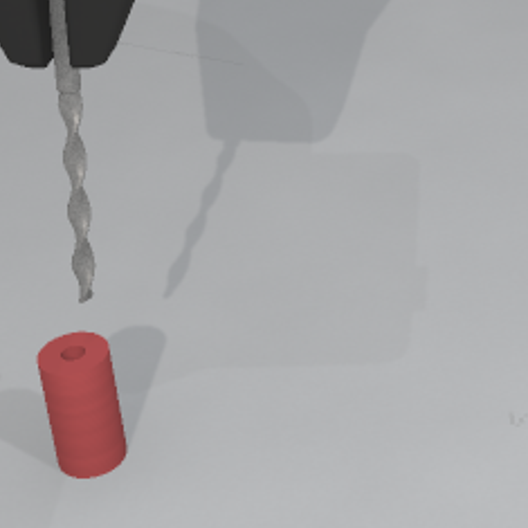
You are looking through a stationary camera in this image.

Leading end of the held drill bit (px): [85, 297]
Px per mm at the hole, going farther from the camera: 4.3
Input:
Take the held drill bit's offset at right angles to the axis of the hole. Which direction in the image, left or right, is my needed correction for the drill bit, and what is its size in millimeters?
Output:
Left, 2.9 mm
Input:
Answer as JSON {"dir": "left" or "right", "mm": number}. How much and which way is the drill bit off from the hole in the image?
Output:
{"dir": "right", "mm": 2.9}
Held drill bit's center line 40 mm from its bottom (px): [62, 14]
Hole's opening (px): [73, 353]
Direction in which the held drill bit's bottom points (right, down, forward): [-0.03, 0.93, 0.36]
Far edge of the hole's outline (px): [71, 346]
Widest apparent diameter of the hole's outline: 25 px
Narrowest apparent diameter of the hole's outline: 14 px
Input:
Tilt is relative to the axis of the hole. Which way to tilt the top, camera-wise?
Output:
Toward the camera.
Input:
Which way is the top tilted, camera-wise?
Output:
Away from the camera.
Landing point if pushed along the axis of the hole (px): [94, 343]
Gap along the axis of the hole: 7.5 mm
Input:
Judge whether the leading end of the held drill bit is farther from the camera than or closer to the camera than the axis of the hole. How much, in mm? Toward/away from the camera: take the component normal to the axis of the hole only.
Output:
Farther, 1.2 mm
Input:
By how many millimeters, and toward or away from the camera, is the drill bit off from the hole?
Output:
1.2 mm away from the camera.
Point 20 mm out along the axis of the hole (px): [49, 227]
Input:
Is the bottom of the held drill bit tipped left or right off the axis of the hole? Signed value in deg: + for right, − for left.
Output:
-5
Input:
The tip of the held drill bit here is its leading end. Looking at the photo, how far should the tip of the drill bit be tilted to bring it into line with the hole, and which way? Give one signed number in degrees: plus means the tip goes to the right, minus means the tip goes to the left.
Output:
5°
